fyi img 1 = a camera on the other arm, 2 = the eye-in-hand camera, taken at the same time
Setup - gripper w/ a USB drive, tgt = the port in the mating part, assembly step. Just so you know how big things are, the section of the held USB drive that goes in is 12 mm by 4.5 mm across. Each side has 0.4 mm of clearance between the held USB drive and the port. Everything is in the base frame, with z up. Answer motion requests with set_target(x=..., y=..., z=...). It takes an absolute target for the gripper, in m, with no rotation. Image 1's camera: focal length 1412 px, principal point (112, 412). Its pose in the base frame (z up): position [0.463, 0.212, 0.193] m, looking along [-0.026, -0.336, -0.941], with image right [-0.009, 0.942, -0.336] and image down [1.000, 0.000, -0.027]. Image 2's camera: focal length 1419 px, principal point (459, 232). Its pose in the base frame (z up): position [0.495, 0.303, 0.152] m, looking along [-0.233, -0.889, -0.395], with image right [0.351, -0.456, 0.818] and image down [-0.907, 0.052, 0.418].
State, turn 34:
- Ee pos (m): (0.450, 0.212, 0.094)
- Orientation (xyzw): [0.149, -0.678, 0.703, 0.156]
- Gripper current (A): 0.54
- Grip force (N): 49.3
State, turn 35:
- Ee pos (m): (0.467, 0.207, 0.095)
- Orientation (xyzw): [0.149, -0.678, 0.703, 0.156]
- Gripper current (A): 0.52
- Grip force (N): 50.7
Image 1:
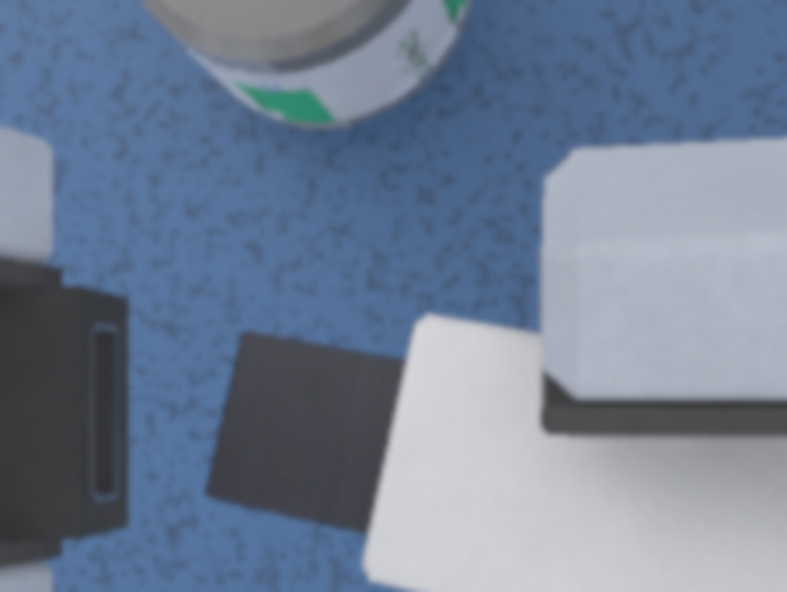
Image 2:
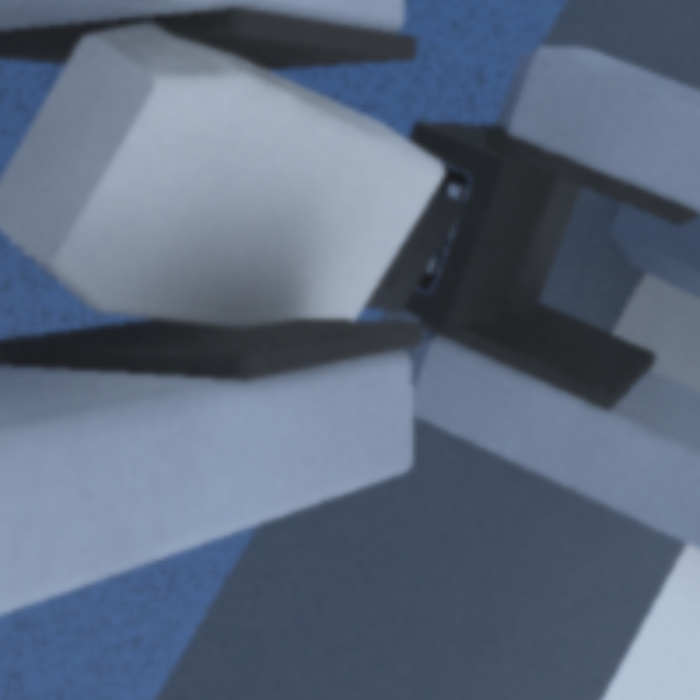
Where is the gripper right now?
(0.467, 0.207, 0.095)
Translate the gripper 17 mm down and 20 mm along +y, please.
set_target(x=0.467, y=0.227, z=0.078)
